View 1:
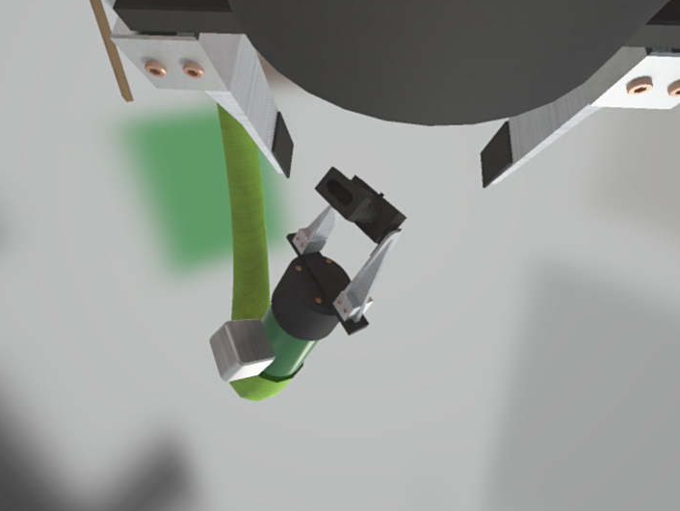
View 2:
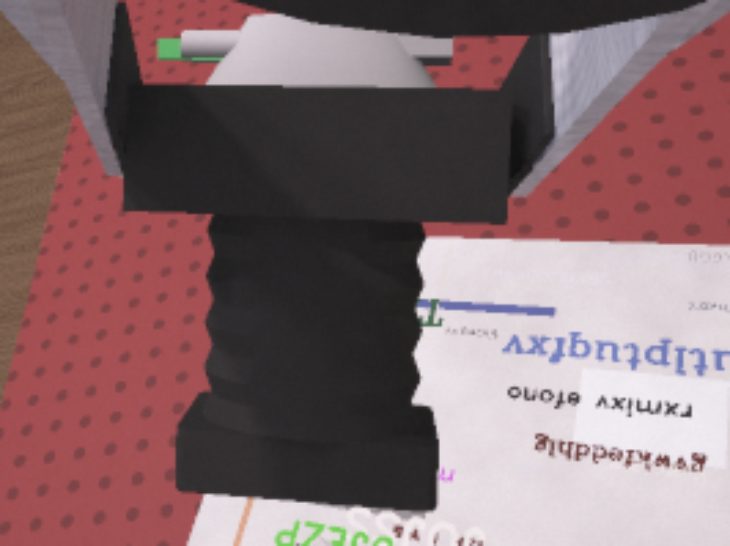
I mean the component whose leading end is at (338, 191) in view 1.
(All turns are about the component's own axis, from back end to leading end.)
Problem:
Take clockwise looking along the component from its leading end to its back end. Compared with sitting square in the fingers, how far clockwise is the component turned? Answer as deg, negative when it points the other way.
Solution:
-7
